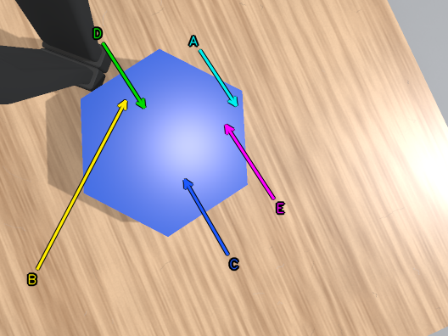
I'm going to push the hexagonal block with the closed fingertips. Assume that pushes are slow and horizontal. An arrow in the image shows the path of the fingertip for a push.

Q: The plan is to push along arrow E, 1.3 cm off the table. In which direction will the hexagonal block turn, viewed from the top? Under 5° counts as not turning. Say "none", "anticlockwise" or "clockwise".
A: anticlockwise
